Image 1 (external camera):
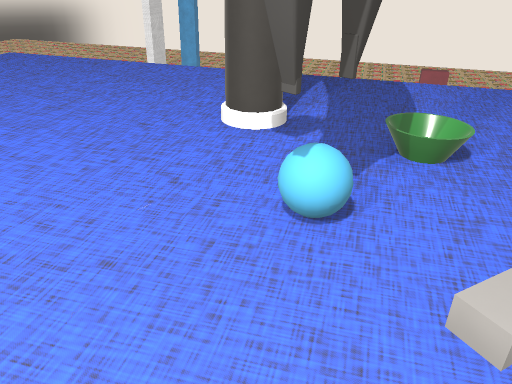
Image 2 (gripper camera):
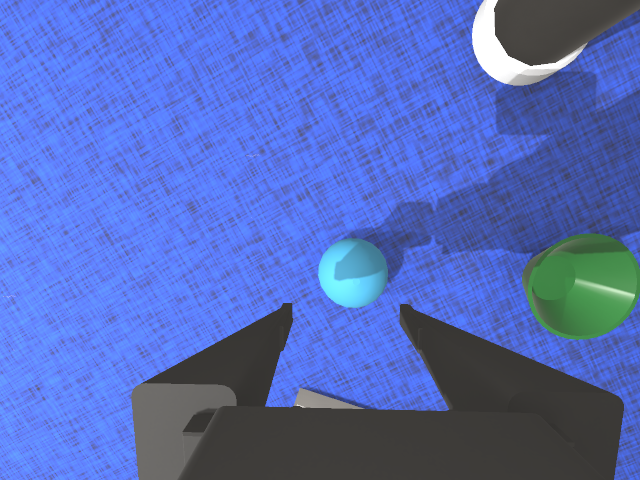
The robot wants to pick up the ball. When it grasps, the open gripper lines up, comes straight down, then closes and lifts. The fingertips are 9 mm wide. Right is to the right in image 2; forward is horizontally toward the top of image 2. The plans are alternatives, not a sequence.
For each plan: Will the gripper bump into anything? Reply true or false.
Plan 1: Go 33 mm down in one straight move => false
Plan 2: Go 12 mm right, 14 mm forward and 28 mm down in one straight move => false
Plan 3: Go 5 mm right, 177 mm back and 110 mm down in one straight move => true
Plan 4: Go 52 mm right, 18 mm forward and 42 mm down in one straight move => false
